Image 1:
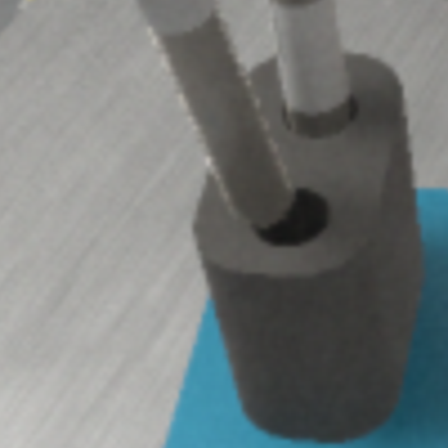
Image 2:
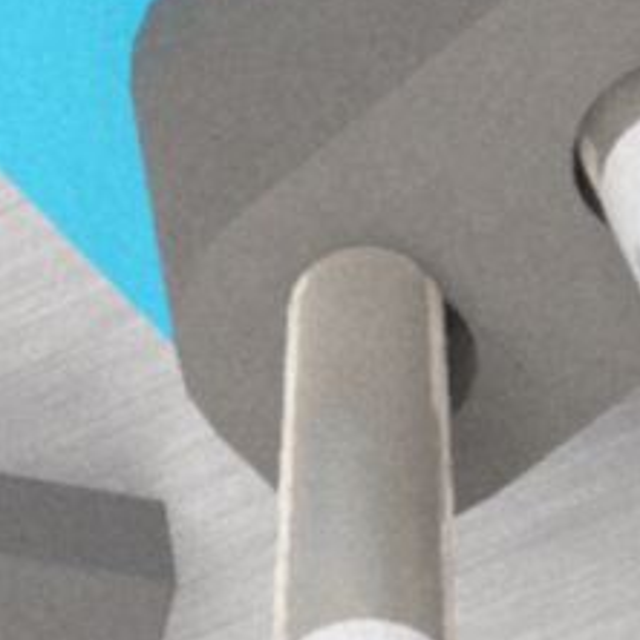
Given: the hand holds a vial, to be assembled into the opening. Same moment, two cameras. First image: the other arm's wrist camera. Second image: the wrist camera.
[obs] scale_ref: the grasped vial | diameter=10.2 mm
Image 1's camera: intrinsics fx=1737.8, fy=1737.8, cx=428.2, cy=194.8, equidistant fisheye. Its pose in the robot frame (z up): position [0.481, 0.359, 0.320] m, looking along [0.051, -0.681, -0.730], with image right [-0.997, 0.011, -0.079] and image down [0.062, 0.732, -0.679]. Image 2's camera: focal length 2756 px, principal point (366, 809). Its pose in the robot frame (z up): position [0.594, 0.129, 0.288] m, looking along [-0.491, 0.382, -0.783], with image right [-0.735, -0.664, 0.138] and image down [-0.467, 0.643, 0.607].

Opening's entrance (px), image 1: (290, 216)
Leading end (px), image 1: (262, 203)
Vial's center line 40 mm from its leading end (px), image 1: (189, 29)
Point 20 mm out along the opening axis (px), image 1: (271, 124)
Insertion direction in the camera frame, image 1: [0.08, 0.68, 0.73]
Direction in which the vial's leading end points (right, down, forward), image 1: [0.18, 0.60, 0.78]
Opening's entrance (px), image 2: (386, 367)
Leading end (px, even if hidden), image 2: (366, 310)
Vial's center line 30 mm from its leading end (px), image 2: (366, 553)
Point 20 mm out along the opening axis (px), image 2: (433, 523)
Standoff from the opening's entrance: 1 mm
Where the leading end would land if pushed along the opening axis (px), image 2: (364, 305)
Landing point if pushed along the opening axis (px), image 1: (263, 206)
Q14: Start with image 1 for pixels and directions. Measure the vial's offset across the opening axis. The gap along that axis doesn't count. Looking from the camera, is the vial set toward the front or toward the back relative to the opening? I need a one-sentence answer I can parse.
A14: It is set toward the back.
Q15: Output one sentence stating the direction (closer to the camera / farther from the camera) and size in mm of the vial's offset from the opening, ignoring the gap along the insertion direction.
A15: The vial is 3 mm farther from the camera.
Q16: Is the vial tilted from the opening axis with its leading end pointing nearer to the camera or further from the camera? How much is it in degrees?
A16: Further, 4°
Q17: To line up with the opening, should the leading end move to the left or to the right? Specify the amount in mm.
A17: Right, 4 mm
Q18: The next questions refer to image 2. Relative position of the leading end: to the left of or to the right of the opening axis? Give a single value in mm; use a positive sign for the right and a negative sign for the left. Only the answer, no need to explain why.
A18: 0
